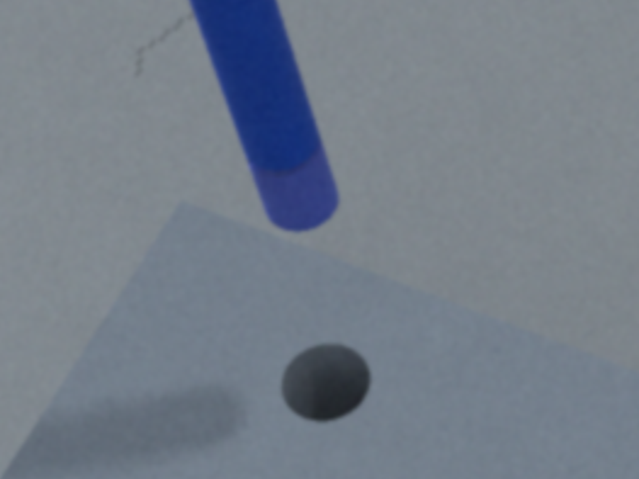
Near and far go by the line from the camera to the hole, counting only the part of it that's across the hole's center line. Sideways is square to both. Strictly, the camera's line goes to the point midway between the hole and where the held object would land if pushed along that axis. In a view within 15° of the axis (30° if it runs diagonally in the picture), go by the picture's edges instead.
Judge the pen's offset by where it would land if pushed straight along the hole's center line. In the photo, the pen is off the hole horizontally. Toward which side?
The right side
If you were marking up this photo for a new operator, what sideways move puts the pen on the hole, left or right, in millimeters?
Left, 3.9 mm
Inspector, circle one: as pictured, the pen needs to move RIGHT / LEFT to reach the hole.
Left
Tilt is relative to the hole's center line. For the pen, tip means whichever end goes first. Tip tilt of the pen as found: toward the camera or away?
As found, the tip is tilted 3° toward the camera.
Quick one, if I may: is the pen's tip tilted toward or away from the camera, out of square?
Toward
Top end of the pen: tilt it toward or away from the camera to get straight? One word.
toward
